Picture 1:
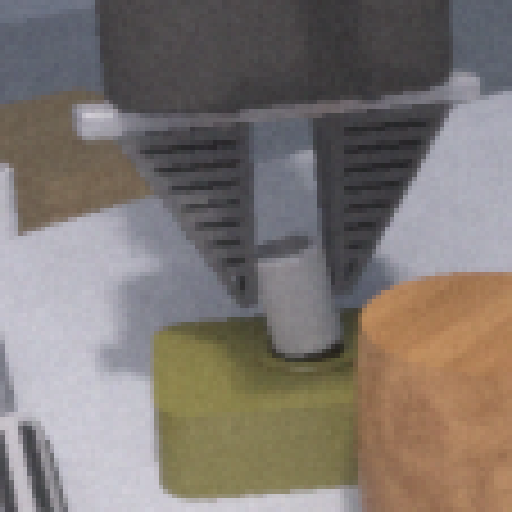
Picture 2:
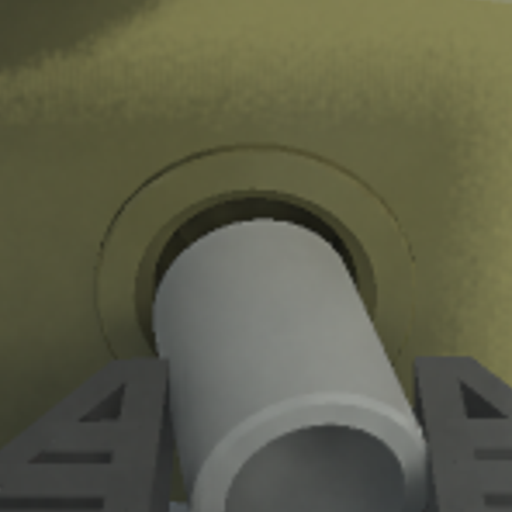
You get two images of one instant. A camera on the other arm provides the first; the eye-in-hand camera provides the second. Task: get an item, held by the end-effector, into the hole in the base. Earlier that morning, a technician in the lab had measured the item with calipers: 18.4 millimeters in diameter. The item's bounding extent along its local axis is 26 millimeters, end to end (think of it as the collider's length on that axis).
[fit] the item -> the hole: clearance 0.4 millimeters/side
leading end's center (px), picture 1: (308, 337)
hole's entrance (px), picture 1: (307, 344)
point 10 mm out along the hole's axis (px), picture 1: (306, 309)
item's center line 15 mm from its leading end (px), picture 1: (295, 285)
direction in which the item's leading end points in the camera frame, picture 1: [0.22, 0.91, 0.35]
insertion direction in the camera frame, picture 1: [0.03, 0.94, 0.33]
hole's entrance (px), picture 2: (255, 298)
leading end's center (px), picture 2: (253, 309)
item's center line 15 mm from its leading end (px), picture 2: (286, 410)
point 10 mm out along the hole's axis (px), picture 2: (253, 360)
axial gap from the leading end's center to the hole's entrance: 1.9 mm
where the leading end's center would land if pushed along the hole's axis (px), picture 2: (254, 298)
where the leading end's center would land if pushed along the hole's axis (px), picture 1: (308, 344)
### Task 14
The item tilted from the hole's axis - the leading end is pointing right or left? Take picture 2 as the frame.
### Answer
left
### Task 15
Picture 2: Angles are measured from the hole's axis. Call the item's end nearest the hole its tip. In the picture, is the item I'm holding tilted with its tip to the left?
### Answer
Yes
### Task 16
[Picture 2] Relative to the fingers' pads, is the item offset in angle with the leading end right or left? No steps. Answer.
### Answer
left
